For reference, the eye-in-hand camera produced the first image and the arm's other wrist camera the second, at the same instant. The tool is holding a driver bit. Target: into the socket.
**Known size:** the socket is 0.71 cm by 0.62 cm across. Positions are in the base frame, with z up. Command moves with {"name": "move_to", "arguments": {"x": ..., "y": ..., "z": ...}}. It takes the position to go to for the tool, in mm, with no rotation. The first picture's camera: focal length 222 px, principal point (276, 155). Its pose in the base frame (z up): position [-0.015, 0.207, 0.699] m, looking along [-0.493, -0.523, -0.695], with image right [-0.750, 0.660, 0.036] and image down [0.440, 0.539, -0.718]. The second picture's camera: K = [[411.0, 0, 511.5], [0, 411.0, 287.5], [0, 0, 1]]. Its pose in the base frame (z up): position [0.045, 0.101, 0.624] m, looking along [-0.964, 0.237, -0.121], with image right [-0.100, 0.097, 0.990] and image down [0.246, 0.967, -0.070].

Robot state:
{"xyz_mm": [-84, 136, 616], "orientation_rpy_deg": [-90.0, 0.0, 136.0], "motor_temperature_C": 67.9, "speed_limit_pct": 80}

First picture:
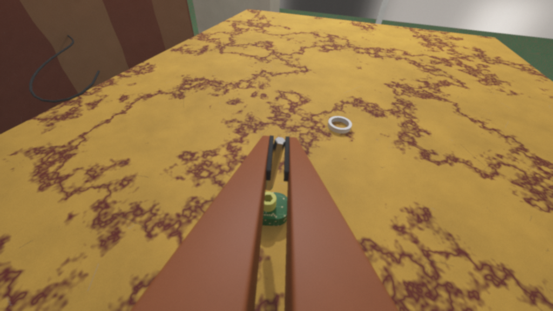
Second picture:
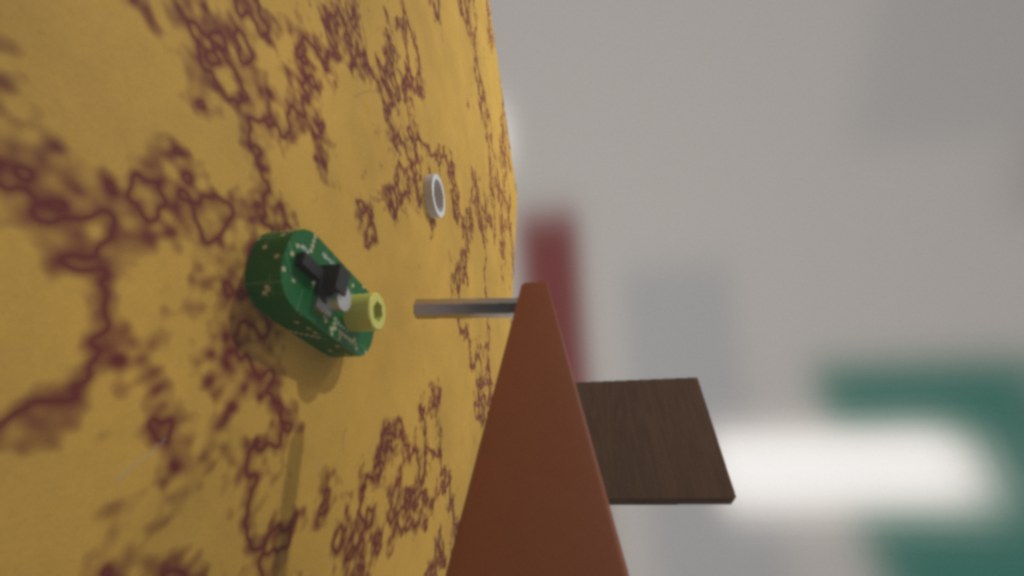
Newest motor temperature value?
67.9 C
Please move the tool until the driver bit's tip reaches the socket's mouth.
{"name": "move_to", "arguments": {"x": -84, "y": 136, "z": 604}}
